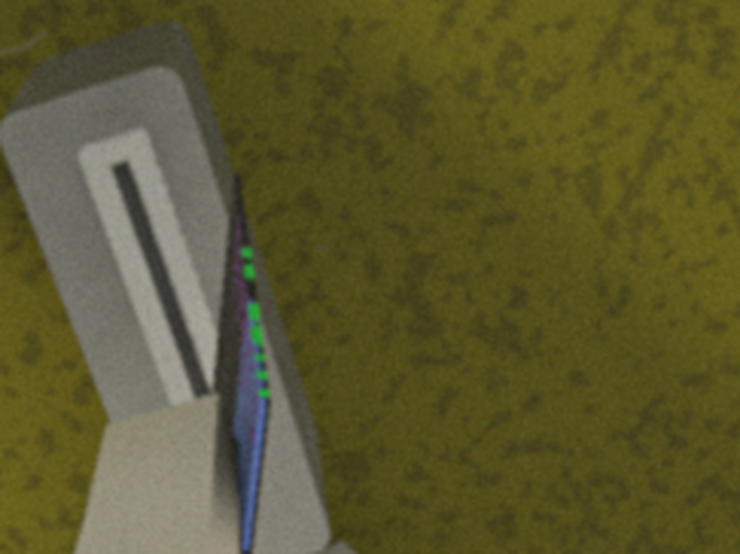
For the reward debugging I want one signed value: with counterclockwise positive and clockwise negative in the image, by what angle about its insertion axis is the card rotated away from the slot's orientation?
-23°
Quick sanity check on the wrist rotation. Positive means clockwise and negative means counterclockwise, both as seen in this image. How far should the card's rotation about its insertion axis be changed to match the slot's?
-23°
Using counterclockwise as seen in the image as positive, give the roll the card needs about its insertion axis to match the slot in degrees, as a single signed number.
23
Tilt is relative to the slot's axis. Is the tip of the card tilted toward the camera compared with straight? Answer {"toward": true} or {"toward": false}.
{"toward": false}
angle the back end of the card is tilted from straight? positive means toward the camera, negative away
+6°
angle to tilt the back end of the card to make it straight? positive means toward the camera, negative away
-6°
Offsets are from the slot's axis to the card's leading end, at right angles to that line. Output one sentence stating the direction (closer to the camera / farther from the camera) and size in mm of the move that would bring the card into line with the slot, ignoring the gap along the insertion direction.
Move it 7.6 mm farther from the camera.
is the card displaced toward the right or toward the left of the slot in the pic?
toward the right
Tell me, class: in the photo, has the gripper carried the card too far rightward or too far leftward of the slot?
It has carried it too far rightward.
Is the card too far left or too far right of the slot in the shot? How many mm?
Right, 6.9 mm
